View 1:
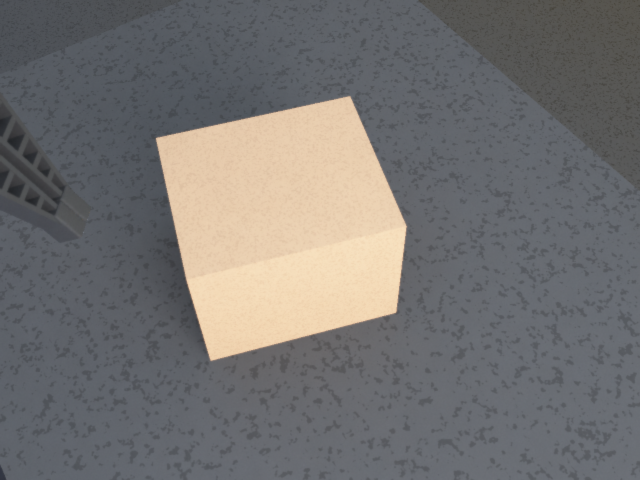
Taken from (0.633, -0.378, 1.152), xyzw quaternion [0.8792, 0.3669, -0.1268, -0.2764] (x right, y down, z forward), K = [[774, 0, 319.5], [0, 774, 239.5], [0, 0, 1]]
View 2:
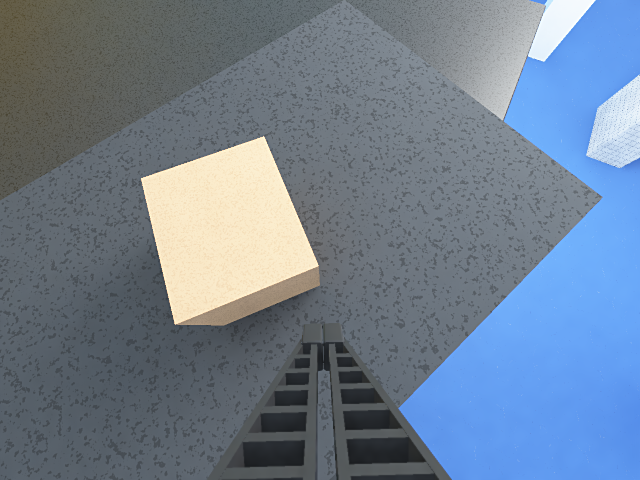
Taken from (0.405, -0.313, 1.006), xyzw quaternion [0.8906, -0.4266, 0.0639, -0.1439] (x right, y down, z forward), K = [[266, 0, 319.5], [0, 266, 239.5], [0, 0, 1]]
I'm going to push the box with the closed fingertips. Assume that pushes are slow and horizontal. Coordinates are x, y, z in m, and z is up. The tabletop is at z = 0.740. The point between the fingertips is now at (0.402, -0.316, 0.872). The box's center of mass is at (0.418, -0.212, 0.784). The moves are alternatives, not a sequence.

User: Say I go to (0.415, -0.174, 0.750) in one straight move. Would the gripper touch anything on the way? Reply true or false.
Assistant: true

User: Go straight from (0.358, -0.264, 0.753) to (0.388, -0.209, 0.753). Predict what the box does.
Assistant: It slides, and turns clockwise by about 25° (seen from above).

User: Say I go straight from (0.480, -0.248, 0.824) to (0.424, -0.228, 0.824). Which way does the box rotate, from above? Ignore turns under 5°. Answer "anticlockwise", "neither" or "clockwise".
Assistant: clockwise

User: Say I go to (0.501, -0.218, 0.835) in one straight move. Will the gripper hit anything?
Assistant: No.

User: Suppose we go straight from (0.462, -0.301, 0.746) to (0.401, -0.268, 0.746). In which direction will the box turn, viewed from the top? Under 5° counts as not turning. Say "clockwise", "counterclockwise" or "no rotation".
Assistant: clockwise

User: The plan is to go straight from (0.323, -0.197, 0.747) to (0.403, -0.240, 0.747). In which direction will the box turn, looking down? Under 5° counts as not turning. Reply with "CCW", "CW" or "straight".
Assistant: CCW

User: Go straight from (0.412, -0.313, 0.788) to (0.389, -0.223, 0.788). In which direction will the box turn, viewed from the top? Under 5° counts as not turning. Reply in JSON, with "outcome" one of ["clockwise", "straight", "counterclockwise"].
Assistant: {"outcome": "clockwise"}

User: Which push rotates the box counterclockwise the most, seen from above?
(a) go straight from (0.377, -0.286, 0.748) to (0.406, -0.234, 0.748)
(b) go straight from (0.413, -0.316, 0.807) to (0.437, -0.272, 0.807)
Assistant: (b)

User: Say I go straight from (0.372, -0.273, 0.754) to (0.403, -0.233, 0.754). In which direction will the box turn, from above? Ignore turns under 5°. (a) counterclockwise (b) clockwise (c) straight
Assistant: c

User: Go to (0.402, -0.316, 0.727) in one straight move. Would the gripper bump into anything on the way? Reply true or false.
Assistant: true

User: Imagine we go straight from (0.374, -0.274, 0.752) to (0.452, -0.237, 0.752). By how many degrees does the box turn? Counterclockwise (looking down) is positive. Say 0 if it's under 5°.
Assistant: 34

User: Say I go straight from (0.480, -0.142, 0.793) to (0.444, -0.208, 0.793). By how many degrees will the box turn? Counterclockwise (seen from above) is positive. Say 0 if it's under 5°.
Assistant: -25
